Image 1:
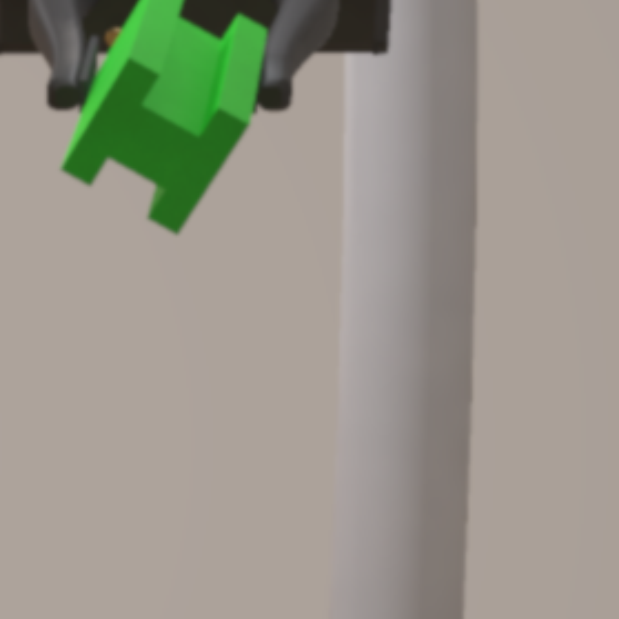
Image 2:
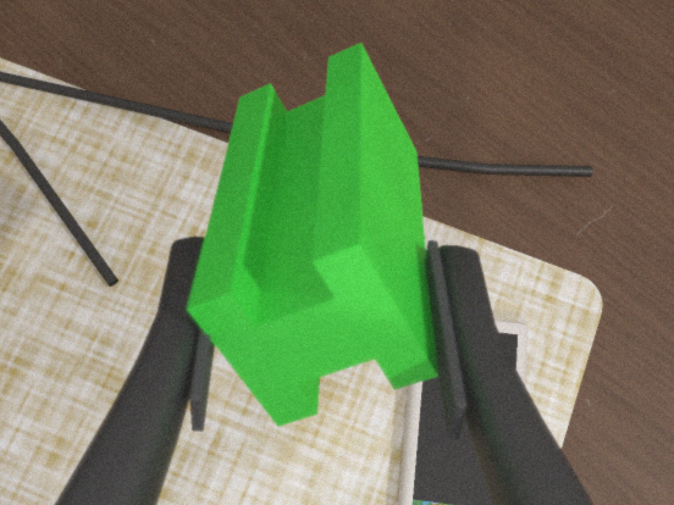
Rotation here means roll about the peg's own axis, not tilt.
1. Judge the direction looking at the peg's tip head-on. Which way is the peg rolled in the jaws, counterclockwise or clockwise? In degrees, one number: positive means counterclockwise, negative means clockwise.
-29
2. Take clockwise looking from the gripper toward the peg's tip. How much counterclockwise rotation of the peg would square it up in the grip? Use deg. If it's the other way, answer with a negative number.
-29
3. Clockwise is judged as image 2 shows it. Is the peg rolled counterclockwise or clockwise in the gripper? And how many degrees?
29° counterclockwise
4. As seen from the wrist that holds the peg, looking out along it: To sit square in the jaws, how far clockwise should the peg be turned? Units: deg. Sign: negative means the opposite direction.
29
